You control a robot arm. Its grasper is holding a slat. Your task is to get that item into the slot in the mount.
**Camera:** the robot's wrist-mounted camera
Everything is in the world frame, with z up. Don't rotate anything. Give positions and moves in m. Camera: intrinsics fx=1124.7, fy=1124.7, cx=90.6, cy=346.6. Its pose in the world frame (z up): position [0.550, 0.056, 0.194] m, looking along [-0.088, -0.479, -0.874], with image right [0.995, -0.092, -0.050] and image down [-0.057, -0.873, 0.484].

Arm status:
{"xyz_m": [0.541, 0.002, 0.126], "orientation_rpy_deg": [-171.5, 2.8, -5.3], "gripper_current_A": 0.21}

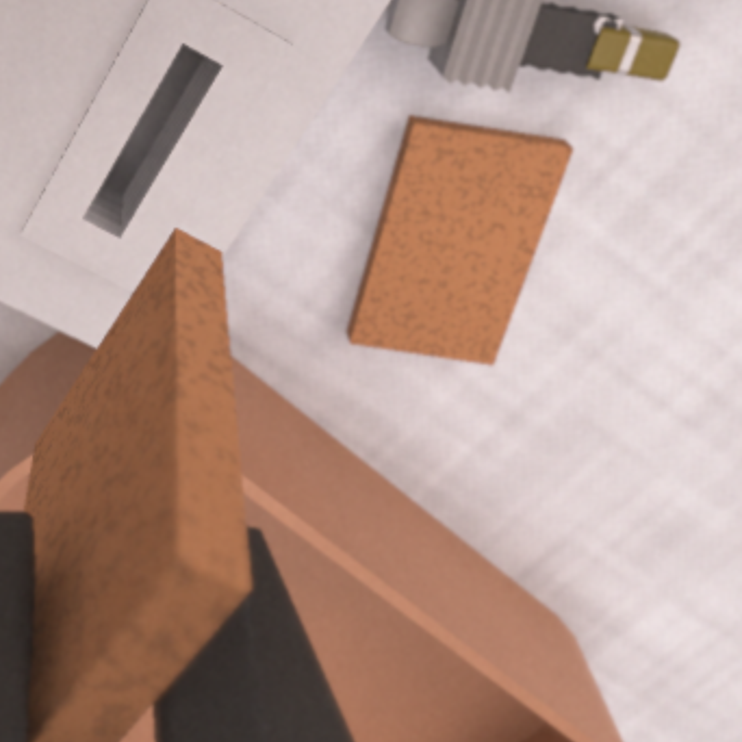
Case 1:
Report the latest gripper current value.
0.21 A
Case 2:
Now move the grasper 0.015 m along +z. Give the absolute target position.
[0.541, 0.002, 0.141]
